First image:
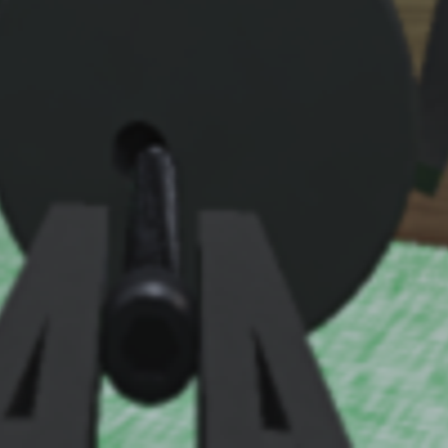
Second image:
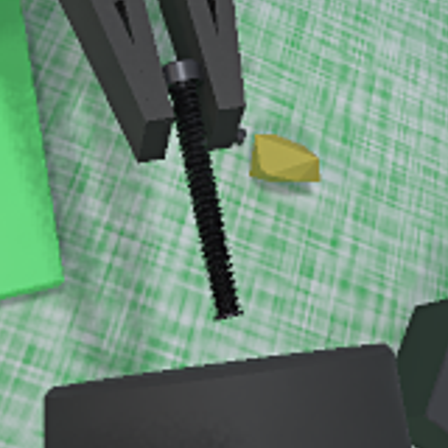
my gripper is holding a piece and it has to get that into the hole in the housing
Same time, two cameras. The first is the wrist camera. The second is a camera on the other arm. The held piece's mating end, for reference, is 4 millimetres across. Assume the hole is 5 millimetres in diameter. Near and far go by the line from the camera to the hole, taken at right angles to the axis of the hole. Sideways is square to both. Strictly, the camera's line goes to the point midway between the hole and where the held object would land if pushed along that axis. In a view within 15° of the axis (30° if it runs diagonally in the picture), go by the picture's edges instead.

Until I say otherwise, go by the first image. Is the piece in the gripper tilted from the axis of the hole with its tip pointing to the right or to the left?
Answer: left
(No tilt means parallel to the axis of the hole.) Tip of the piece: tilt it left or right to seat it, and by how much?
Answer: Right by 5.9°
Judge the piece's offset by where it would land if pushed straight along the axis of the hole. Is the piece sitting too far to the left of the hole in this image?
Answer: No
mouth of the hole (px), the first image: (139, 153)
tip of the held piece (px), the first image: (155, 173)
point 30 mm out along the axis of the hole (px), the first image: (80, 284)
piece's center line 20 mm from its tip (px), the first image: (152, 266)
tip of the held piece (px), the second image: (229, 317)
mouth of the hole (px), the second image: (249, 360)
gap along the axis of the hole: 4.8 mm
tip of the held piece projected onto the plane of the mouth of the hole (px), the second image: (233, 362)
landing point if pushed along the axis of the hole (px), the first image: (161, 157)
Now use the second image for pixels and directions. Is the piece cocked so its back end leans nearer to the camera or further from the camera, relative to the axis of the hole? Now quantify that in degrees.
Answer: 0.9 deg nearer
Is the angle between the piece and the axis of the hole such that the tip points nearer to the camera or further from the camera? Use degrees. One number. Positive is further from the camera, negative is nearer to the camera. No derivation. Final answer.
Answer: 0.9
